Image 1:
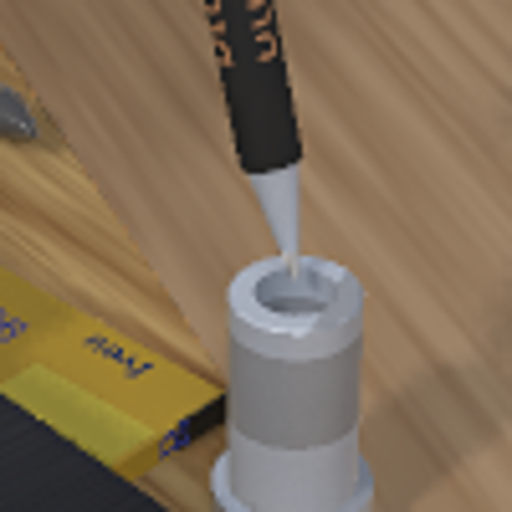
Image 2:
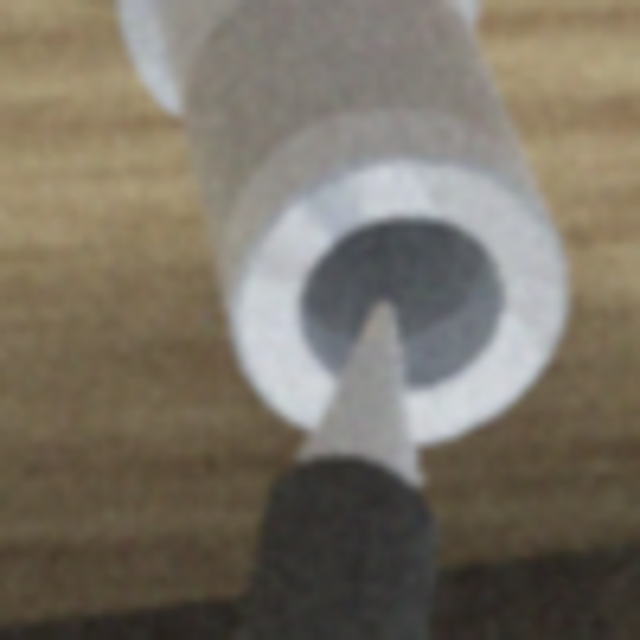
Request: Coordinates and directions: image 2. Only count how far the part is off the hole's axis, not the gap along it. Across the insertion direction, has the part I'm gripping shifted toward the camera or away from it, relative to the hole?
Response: It has shifted toward the camera.
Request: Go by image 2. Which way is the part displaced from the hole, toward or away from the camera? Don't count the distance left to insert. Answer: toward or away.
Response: toward
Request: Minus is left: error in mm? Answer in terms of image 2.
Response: -1 mm
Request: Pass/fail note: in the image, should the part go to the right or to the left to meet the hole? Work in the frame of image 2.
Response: To the right
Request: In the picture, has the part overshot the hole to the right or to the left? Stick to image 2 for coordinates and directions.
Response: It has overshot to the left.
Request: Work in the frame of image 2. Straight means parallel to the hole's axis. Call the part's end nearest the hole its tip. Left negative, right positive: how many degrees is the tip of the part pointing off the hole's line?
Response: 16°
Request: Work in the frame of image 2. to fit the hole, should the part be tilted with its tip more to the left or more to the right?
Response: left
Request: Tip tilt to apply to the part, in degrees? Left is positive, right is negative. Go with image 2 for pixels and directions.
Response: +16°
